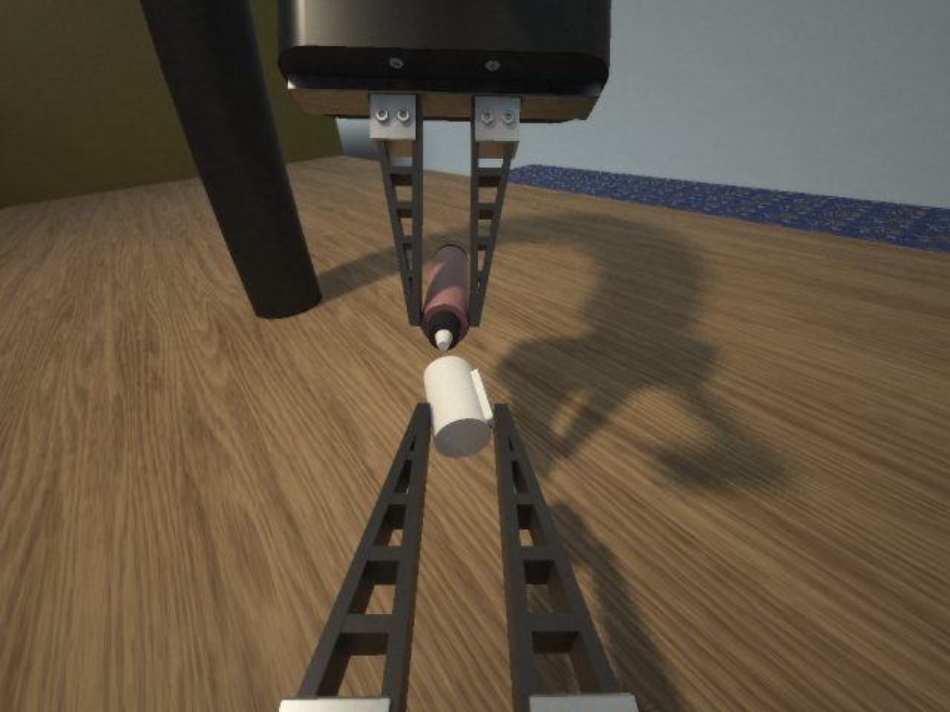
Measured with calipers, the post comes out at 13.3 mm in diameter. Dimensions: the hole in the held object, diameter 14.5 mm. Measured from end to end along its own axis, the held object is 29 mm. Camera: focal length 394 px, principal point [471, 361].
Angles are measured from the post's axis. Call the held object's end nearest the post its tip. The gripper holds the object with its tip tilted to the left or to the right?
The tip is tilted to the left.
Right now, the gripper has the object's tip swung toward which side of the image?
Left
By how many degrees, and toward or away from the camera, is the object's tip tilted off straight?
5 degrees, toward the camera.
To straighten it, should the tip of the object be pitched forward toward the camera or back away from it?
The tip should be pitched back away from the camera.
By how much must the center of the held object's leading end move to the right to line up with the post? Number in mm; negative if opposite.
-3
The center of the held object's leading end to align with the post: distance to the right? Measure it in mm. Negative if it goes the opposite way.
-3
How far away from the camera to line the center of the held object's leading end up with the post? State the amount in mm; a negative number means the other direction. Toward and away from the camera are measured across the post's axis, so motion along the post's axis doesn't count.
-5
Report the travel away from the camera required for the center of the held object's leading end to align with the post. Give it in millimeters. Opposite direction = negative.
-5
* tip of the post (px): [443, 346]
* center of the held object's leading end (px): [448, 375]
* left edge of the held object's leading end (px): [423, 376]
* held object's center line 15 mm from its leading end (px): [455, 404]
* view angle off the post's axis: 31 degrees
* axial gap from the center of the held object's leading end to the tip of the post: 12 mm
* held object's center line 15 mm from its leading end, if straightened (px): [446, 402]
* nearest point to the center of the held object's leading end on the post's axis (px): [441, 363]
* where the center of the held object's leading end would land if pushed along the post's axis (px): [449, 357]
